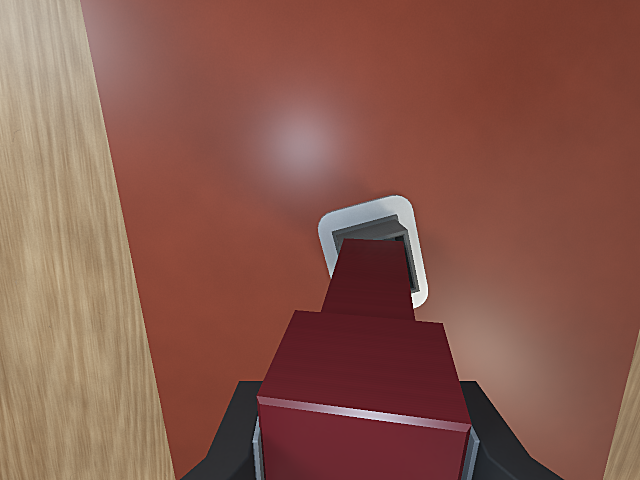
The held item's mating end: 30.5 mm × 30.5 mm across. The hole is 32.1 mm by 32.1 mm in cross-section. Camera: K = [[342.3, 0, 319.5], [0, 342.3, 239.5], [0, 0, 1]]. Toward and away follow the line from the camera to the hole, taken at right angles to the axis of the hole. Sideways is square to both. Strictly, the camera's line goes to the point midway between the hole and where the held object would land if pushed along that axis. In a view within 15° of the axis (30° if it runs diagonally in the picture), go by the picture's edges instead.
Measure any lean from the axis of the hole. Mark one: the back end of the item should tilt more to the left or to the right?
right
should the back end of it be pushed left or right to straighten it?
right
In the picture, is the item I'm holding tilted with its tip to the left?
No
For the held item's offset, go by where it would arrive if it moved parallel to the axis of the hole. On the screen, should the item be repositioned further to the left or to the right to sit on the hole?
It should be repositioned further to the right.
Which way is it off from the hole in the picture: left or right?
Left
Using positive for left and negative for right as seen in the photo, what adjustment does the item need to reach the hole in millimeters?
-3 mm
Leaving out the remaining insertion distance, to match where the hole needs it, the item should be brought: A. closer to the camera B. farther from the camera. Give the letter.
B
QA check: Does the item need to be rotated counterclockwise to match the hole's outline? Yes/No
Yes
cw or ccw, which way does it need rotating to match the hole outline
ccw
